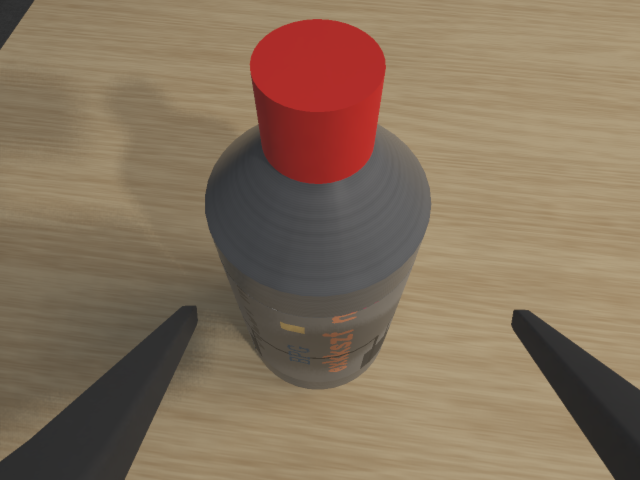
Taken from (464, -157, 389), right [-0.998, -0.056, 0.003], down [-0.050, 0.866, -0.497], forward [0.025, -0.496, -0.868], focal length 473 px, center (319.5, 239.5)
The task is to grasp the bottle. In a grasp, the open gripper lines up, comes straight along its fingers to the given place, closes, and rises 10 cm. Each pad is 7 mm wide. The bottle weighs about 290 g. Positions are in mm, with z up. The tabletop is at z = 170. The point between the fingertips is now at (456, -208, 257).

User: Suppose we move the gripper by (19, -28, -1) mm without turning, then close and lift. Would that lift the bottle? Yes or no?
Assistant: Yes

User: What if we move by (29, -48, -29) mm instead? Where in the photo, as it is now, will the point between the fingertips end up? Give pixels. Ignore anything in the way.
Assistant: (279, 223)

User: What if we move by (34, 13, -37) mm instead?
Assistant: (249, 383)

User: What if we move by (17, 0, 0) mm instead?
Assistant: (297, 312)

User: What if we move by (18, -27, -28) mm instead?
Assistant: (302, 272)
